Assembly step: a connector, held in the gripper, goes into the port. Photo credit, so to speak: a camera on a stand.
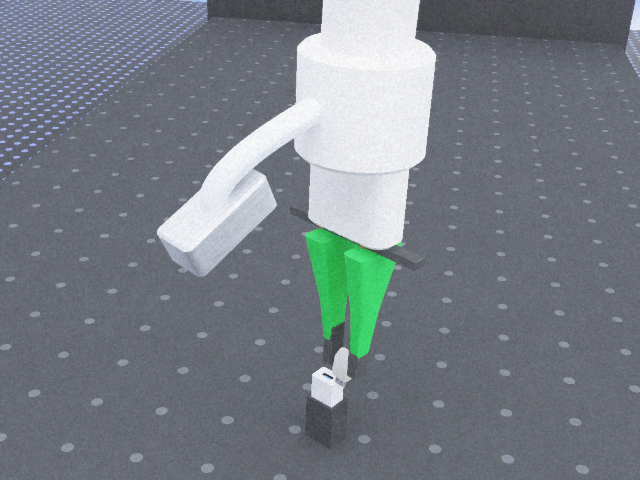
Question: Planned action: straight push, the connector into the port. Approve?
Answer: No. Swing the connector's tail end 6° left and 3° away from the camera, pivoting on its lower end. Twist it 2° counterclockwise, as seen from its tail end. Shift the connector 8.2 mm left and 16.9 mm away from the camera. Then guide it straight in.
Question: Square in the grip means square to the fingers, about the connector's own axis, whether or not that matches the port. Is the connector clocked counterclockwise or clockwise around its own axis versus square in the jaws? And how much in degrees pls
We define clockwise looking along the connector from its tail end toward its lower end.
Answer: Unclear from this view: somewhere between 14° clockwise and 17° counterclockwise. A closer look or another angle would help.
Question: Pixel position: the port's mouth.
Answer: (327, 376)
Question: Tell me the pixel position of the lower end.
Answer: (339, 384)
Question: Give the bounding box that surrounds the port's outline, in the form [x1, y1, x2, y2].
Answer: [322, 373, 333, 379]
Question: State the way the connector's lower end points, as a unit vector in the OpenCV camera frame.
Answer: [-0.13, 0.85, 0.51]
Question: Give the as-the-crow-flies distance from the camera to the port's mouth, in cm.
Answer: 56.8 cm
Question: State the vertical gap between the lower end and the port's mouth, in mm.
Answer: 7.0
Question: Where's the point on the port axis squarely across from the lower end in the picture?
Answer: (328, 367)
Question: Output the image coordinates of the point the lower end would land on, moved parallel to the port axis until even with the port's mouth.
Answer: (339, 392)
